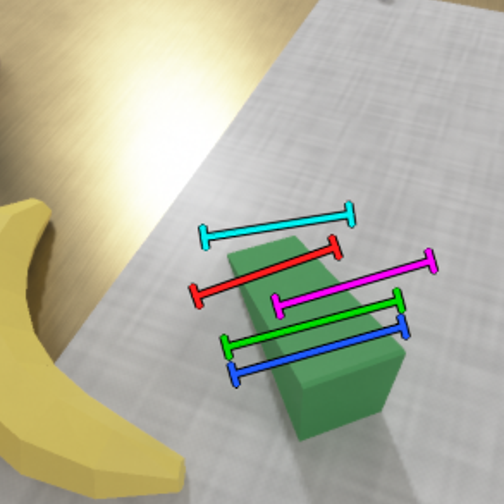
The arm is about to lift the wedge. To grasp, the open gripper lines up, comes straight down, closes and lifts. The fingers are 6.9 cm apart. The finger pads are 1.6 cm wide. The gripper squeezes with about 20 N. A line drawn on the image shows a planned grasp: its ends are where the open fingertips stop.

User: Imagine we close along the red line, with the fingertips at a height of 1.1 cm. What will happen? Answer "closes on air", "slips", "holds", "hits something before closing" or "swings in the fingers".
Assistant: holds
